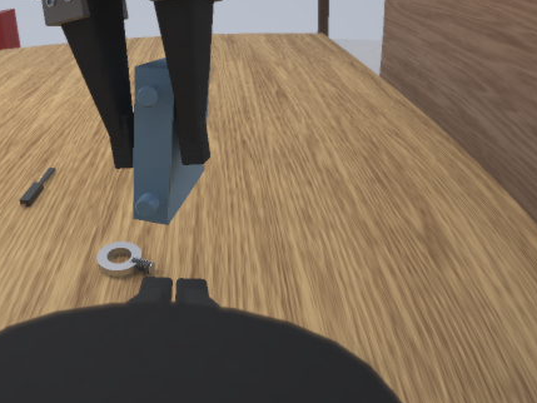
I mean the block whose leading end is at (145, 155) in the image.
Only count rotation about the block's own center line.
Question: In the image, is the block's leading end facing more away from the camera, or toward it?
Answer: toward

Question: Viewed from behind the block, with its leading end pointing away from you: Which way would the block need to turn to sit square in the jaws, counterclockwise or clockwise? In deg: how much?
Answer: 12.3 deg clockwise

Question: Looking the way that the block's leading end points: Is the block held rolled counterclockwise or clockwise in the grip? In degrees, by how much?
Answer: 12.3 deg counterclockwise

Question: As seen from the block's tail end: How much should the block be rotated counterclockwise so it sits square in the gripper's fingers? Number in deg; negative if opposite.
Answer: -12.3
